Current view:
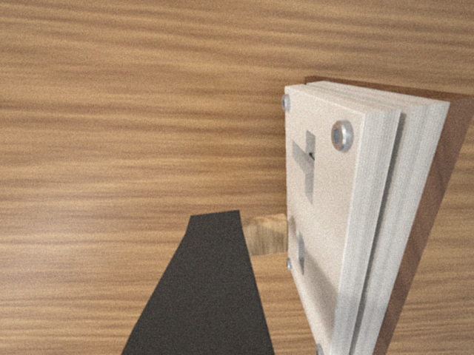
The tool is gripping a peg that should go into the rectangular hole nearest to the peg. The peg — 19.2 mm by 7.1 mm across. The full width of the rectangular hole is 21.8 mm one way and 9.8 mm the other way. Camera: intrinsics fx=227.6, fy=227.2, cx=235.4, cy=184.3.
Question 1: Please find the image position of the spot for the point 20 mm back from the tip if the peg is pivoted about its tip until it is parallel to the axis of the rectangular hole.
(245, 238)

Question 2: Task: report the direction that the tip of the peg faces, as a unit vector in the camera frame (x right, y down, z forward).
[0.99, -0.12, 0.01]

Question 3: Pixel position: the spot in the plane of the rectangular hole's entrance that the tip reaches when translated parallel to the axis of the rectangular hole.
(295, 231)

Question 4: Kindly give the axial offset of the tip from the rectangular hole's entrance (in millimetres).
4.3 mm

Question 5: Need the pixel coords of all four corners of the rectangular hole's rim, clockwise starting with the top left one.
(297, 227), (304, 241), (303, 276), (297, 260)

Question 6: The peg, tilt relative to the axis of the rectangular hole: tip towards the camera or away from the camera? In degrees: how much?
away, 1°

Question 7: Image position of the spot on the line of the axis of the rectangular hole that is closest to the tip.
(291, 253)

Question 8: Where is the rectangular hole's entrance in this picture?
(300, 251)

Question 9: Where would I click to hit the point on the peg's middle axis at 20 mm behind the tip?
(245, 237)
